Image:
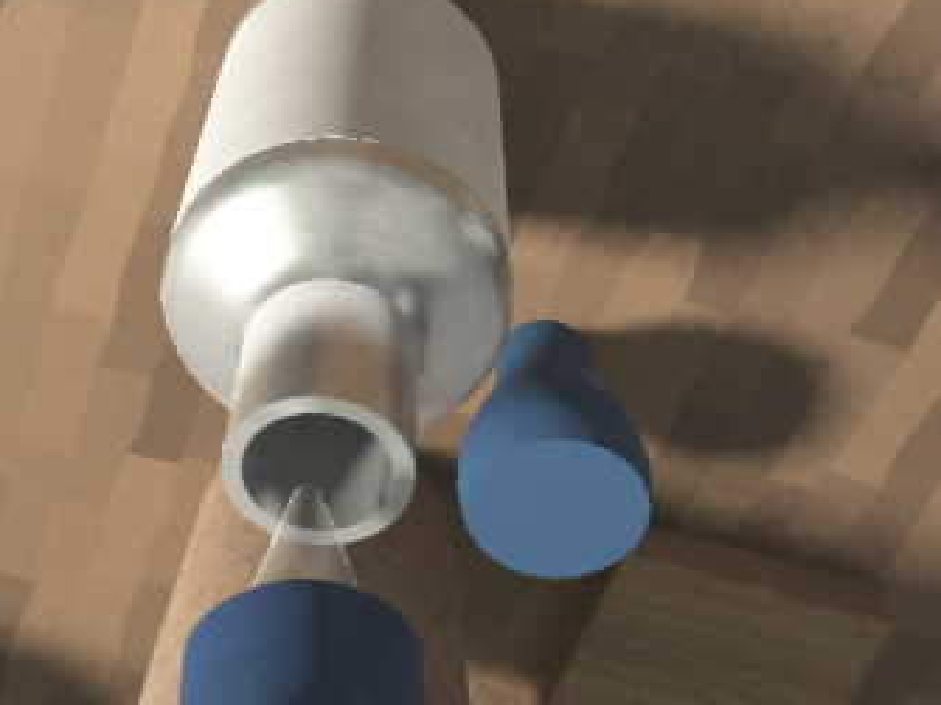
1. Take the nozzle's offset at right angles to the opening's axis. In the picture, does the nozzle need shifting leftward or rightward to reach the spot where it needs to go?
It needs shifting rightward.
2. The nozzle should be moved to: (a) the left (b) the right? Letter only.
b
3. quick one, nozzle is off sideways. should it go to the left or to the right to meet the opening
to the right
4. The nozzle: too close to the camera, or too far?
Too far
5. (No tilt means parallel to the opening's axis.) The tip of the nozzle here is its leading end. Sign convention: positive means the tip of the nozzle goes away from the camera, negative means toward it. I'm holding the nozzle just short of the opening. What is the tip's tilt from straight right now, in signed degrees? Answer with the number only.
-3
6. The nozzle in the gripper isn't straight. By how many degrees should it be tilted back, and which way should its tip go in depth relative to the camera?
3°, tip away from the camera
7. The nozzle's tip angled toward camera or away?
toward
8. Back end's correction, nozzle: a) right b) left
b
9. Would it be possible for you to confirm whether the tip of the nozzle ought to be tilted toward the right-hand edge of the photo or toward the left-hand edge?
It ought to be tilted toward the right-hand edge.
